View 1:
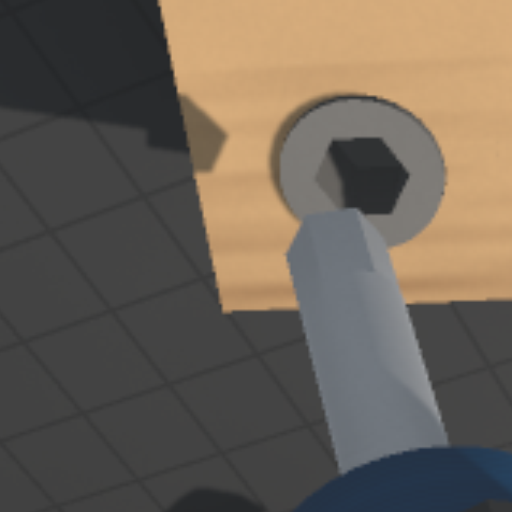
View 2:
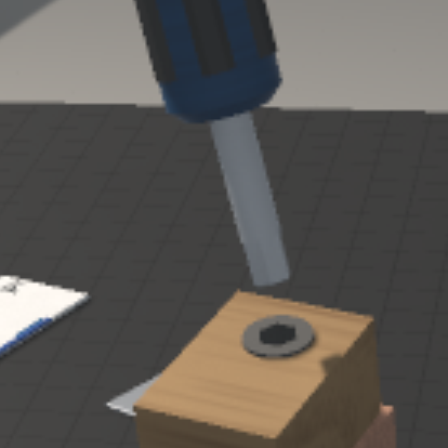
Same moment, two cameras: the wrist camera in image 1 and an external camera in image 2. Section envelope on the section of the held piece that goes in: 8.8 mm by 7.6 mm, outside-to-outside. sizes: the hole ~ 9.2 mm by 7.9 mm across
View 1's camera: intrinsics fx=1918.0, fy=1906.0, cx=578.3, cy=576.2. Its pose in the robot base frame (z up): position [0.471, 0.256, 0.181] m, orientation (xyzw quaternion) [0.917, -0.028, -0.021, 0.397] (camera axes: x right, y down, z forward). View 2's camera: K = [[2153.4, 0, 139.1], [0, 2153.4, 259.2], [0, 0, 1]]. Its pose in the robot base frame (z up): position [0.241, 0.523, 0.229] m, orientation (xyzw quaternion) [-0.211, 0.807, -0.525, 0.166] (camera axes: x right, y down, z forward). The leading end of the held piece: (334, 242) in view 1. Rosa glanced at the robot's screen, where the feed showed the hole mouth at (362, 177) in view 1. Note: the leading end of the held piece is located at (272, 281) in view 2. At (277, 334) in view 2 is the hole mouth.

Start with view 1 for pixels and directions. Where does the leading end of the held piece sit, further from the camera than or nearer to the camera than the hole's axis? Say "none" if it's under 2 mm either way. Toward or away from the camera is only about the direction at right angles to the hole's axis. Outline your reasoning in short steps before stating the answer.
View 1: tip at (334, 242), hole at (362, 177)
View 2: tip at (272, 281), hole at (277, 334)
Let g be the gap along the axis, d the offset away from view 1's camera, and s the offset to the right in view 1
s ≈ -0.9 mm
In view 1 it looks 6.2 mm out along the axis: 0.45 g + 0.89 d = 6.2
In view 2 it looks 11.4 mm out along the axis: 0.84 g + 0.34 d + 0.43 s = 11.4
Solving: g = 14.1 mm, d = -0.2 mm
So: none
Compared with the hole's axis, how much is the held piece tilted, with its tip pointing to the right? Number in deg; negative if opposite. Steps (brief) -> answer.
Tip at (334, 242)
30 mm back along its center line: (398, 470)
If it were straight, that would be at (283, 428)
The difference has a component of 122.7 px to the right
At about 13.14 px/mm, that's 122.7 / 13.14 = 9.3 mm
Its rear end leans asin(9.3 / 30) = 18° that way, so its tip points to the left
So: -18
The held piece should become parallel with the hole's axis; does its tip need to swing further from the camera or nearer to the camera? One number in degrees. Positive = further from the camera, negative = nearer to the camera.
+4
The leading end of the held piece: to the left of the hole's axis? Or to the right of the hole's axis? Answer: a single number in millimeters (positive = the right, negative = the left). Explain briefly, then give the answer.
Tip at (334, 242), hole at (362, 177)
Gap along the axis ≈ 14.3 mm
Pushed straight in, it lands at (353, 171)
Its miss has a component of 9.6 px to the left
Scale that way ≈ 10.78 px/mm
Offset = 9.6 / 10.78 = 0.9 mm
So: -0.9
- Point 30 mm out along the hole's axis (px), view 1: (319, 339)
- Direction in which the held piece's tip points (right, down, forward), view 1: [-0.25, -0.71, 0.66]
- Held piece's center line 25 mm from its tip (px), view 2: (243, 169)
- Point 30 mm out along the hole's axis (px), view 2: (263, 215)
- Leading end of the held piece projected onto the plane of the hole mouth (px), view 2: (279, 336)
